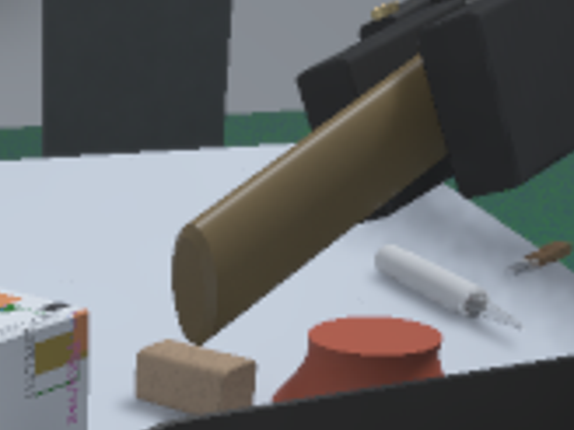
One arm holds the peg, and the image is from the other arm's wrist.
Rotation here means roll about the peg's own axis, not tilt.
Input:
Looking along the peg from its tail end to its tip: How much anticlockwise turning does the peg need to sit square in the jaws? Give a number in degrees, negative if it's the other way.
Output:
-28
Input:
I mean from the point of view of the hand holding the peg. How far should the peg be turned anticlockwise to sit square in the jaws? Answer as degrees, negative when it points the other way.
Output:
-28
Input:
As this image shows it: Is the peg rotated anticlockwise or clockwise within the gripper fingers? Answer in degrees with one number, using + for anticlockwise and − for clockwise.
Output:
-28
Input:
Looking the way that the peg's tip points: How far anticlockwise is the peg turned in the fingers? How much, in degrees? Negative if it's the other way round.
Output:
28
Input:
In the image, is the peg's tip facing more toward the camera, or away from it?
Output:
Toward
